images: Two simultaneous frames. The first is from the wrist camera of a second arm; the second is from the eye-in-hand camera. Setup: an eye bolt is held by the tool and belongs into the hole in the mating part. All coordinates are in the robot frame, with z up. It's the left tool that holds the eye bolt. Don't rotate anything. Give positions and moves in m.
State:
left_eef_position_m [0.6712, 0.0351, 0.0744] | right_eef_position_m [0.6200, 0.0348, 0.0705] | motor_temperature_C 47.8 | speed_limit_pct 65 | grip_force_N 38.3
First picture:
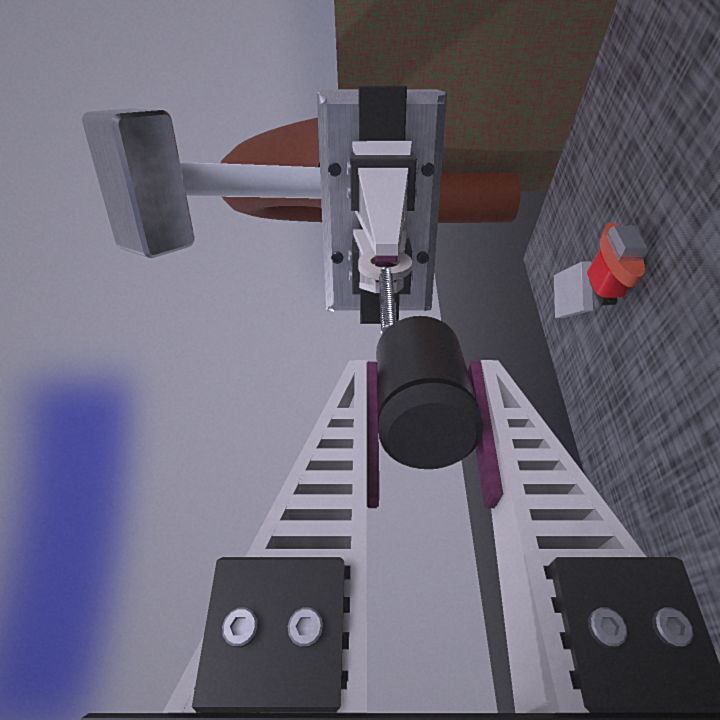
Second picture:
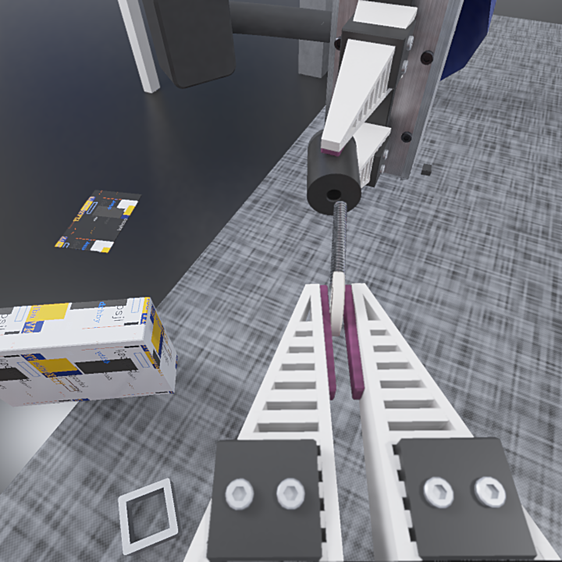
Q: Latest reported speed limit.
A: 65%
